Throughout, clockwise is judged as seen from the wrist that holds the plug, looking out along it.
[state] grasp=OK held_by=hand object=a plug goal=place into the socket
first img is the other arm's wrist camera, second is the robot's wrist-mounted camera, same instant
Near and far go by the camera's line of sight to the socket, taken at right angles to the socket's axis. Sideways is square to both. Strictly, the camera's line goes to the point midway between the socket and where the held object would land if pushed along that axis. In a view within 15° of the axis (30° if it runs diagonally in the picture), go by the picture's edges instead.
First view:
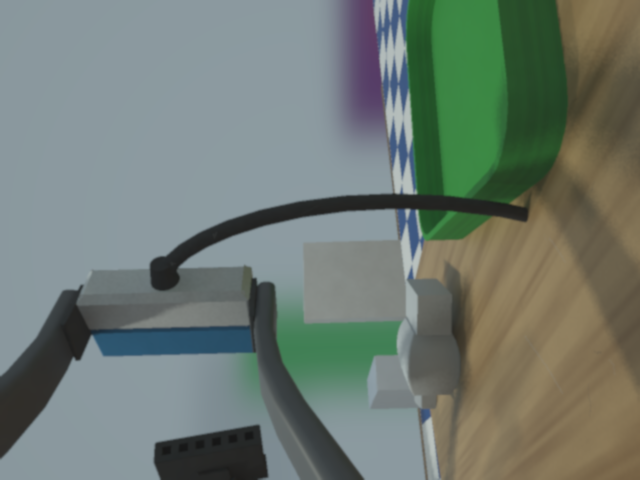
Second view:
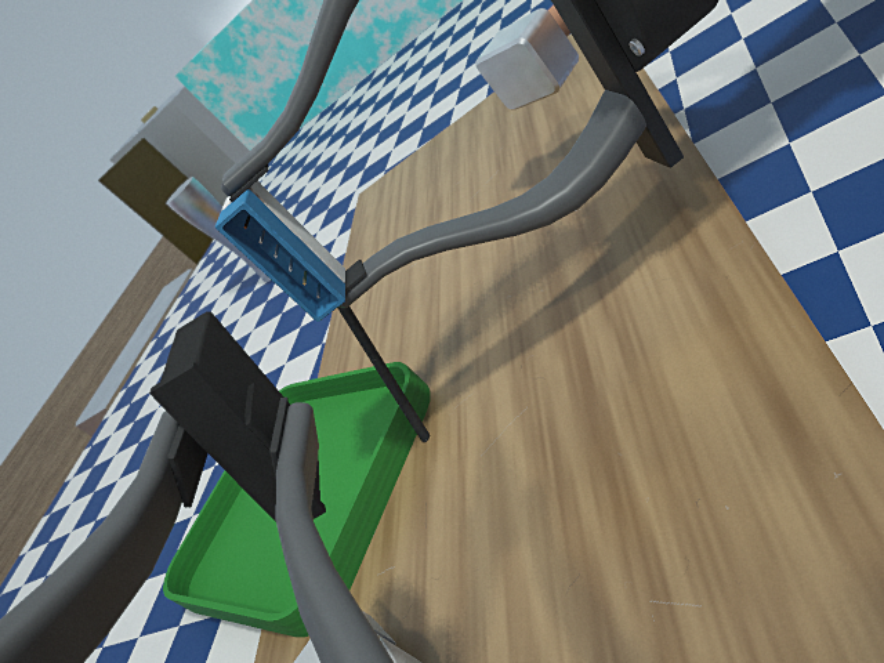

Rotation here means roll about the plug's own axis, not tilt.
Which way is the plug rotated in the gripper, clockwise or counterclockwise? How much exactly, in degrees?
counterclockwise, 27 degrees
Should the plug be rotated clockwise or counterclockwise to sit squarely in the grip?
clockwise
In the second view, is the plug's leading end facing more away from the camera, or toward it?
away
